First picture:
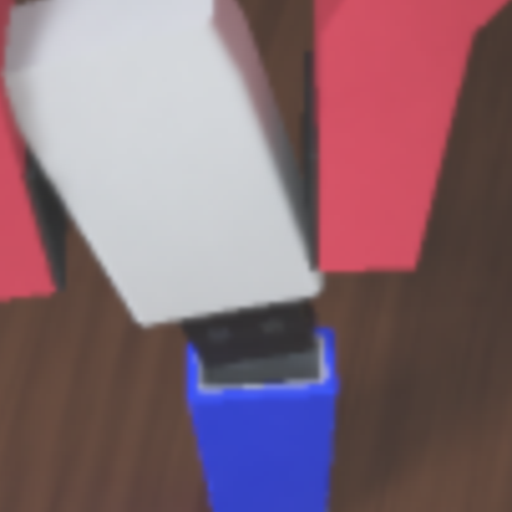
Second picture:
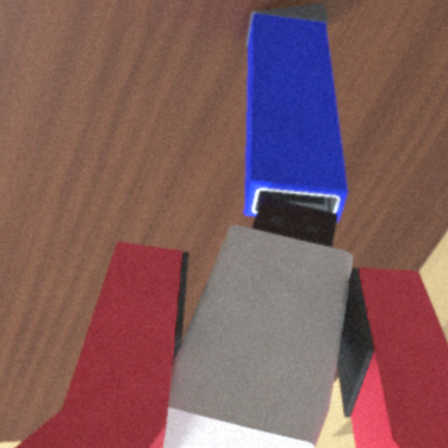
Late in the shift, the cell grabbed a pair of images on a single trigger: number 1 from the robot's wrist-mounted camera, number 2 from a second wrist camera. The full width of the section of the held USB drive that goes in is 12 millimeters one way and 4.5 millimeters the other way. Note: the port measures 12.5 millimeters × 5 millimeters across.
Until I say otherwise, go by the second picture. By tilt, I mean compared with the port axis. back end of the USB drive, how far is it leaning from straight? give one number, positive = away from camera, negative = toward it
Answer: -13°
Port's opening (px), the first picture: (260,362)
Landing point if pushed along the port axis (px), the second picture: (297,200)
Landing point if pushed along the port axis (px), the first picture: (260,355)
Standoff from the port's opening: 3.3 mm
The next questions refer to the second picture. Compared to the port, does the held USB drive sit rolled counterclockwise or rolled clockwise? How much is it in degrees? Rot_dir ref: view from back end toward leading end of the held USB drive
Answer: 0°
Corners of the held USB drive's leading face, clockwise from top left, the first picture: (203,334), (317,316), (318,351), (202,369)
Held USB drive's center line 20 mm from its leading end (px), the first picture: (205,226)
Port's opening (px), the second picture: (295,204)
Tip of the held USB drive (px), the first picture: (259,342)
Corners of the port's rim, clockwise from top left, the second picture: (259,189), (338,197), (331,218), (254,211)
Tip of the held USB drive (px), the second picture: (297,215)
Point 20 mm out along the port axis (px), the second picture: (300,303)
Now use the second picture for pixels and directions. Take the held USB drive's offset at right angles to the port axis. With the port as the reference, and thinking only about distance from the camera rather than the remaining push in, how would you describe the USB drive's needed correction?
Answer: Further from the camera
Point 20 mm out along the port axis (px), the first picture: (255,279)
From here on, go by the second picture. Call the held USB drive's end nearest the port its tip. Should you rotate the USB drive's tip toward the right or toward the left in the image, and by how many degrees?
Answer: Toward the left, 9°
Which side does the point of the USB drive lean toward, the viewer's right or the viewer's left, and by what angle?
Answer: The viewer's right, 9°
